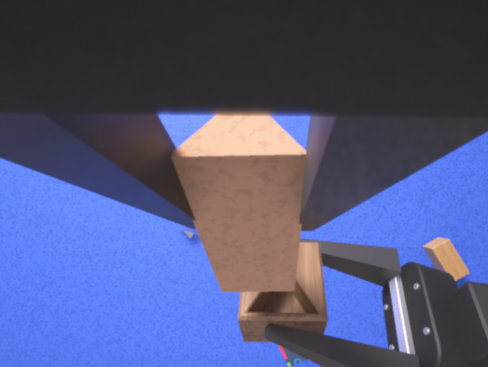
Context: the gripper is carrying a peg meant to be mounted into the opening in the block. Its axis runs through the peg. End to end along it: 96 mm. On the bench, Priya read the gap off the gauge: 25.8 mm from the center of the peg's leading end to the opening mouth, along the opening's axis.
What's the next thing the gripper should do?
Tilt the peg's back end 3 degrees farther from the camera, pivoting on its tip. Move the peg 15 mm right. Then slide it straight in.
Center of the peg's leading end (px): (258, 272)
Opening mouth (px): (283, 293)
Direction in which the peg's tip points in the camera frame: [0.01, 0.60, 0.80]
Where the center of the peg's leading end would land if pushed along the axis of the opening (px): (260, 293)
